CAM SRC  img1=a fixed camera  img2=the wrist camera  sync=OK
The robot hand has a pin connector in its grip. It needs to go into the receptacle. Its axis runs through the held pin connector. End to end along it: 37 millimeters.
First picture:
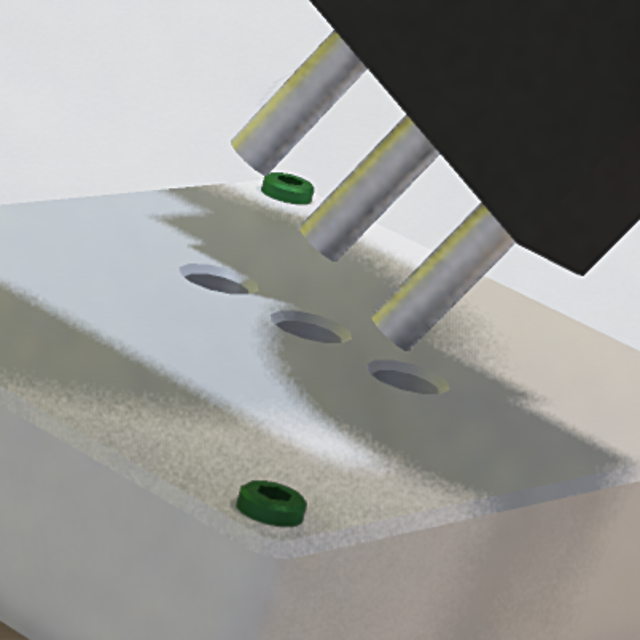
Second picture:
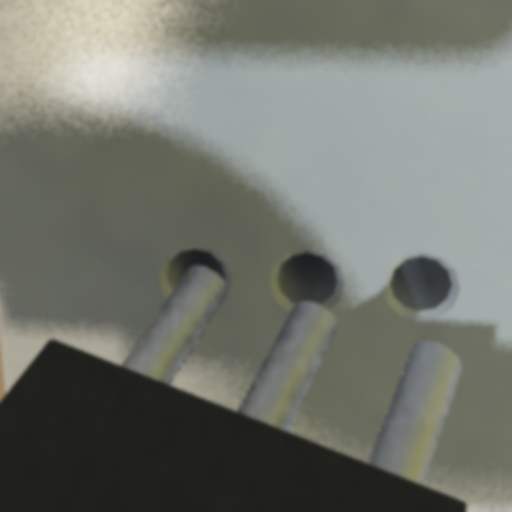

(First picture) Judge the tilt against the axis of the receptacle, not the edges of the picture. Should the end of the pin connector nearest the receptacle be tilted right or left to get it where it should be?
right

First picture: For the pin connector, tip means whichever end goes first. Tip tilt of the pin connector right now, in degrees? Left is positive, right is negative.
+28.6°

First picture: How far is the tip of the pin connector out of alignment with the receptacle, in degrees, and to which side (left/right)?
28.6 degrees, left

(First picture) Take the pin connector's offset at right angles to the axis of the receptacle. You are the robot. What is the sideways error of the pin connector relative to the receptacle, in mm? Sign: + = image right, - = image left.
-1.3 mm

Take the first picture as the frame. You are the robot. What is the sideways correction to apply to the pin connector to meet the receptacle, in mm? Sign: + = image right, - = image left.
+1.3 mm
